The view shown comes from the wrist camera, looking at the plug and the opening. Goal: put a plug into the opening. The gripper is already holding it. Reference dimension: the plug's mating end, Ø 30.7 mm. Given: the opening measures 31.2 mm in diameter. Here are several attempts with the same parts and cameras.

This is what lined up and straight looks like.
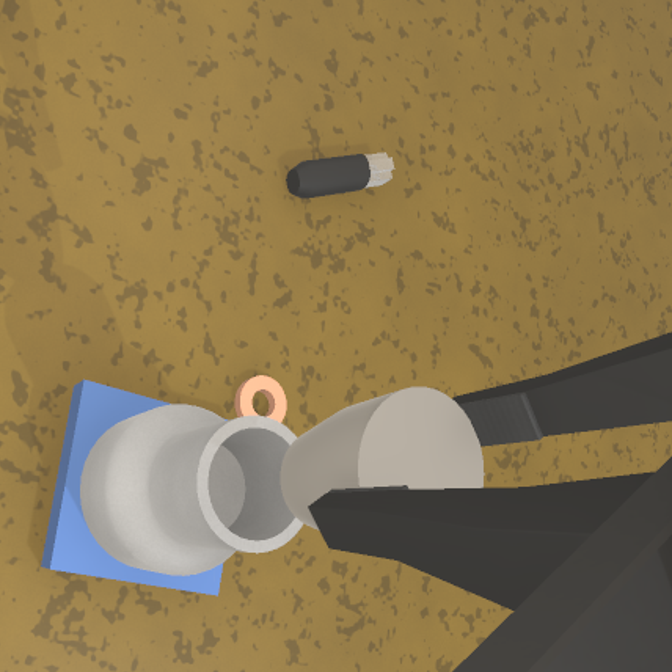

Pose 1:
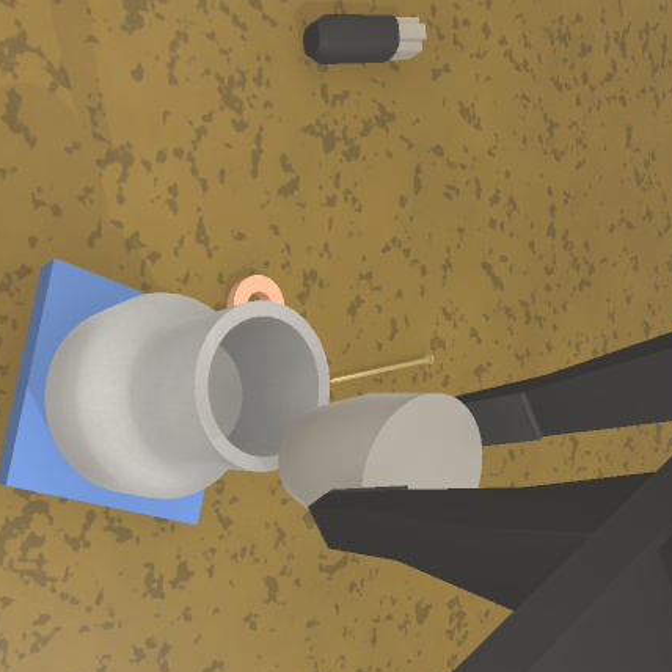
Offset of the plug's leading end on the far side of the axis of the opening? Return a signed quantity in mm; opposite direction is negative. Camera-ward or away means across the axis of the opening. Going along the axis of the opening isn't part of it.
14.0
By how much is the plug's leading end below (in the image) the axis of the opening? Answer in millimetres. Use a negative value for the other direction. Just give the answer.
15.9
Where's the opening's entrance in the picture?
(266, 387)
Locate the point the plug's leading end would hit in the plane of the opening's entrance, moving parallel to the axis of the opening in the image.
(313, 455)

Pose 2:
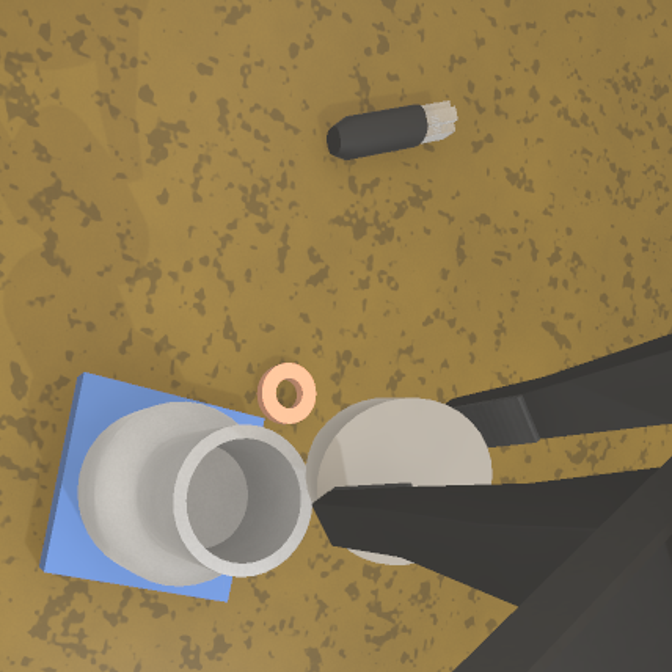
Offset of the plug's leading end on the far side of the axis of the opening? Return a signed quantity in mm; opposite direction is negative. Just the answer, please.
22.6
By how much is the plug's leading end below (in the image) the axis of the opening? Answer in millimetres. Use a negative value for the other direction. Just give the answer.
-11.0
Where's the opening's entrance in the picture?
(245, 501)
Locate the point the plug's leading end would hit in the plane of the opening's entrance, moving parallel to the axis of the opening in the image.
(327, 459)

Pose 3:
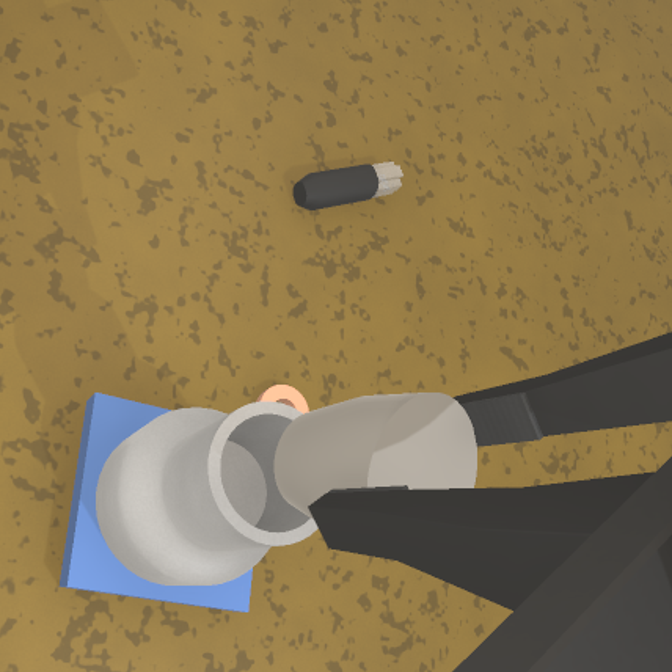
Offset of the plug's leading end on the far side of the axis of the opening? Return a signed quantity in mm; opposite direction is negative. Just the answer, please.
0.1
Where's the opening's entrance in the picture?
(274, 472)
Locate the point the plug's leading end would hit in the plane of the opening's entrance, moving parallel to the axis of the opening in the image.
(274, 472)

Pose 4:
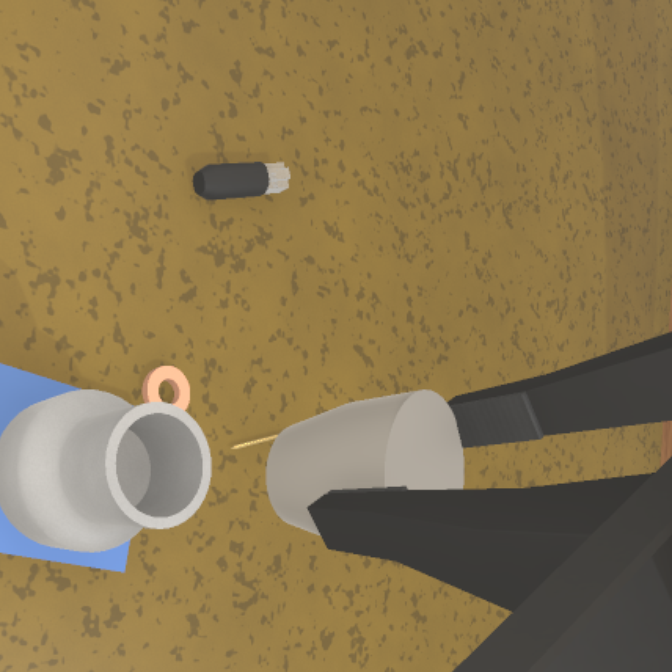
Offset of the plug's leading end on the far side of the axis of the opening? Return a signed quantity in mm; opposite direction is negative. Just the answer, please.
3.1
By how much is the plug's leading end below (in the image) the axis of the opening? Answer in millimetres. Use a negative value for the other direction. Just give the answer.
4.8
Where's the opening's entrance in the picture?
(161, 465)
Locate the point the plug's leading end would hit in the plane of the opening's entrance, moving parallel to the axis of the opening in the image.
(170, 480)

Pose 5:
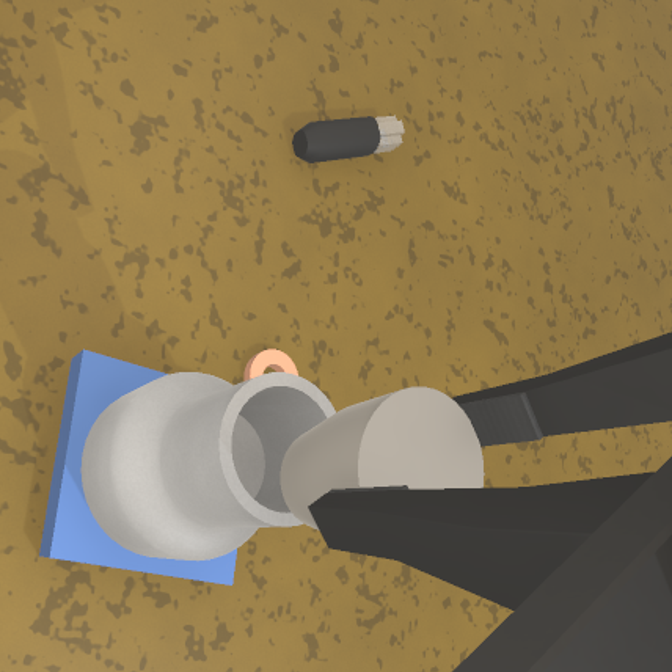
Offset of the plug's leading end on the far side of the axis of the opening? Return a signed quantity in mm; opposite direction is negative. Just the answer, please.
3.4
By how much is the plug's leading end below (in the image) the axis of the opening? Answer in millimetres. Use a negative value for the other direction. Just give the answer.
8.3
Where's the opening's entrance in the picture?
(285, 449)
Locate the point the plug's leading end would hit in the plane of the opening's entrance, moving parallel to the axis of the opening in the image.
(301, 481)

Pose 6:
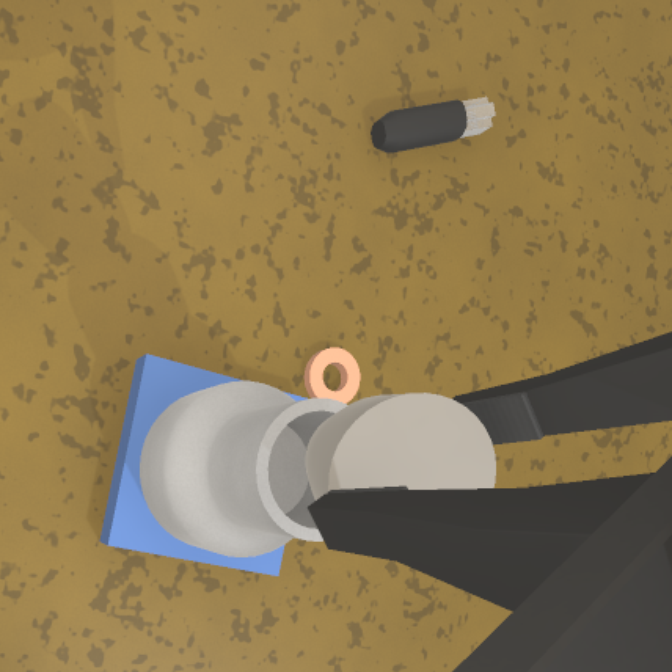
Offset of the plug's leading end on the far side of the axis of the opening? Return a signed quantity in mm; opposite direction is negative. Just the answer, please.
-1.6
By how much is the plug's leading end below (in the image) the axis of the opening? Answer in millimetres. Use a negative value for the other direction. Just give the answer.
-2.9
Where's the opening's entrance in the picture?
(321, 470)
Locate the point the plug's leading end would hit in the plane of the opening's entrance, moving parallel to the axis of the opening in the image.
(315, 459)

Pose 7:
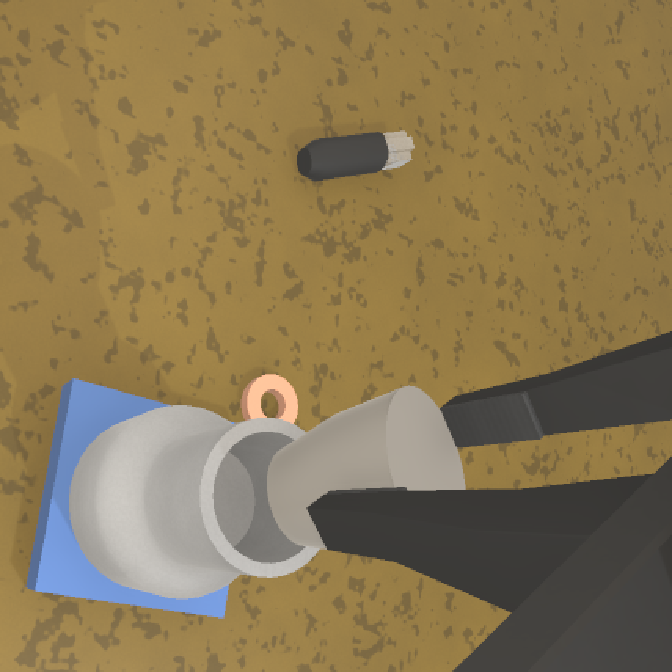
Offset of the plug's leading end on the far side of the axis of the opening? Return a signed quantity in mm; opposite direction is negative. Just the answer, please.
3.4
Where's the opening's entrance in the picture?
(270, 497)
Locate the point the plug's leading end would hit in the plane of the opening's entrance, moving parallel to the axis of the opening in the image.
(282, 497)
